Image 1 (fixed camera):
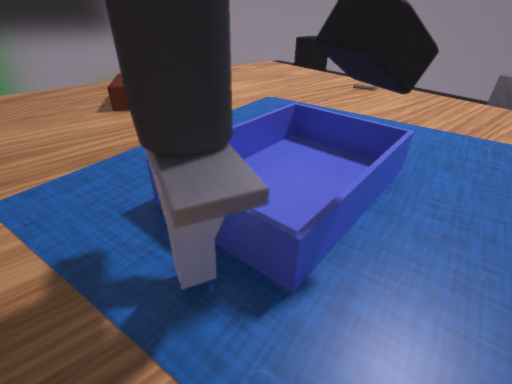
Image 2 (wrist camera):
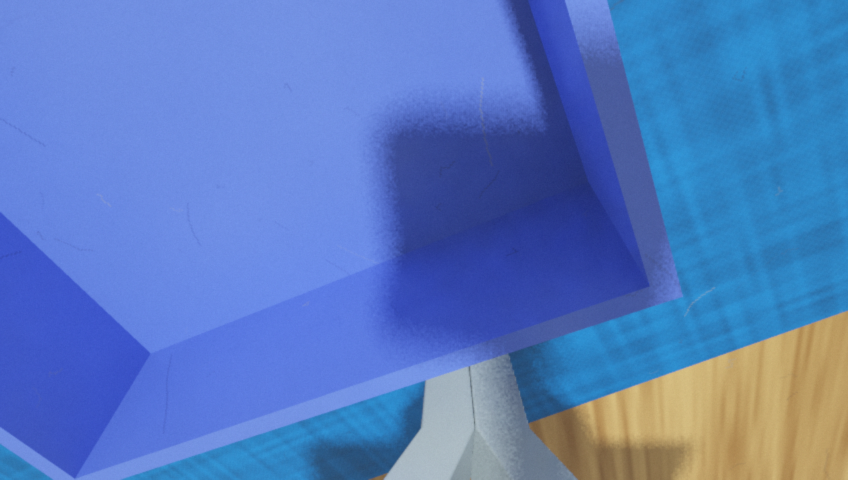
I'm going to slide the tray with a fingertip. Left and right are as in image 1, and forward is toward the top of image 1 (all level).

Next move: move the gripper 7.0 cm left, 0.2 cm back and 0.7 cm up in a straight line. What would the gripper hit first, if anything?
Nothing
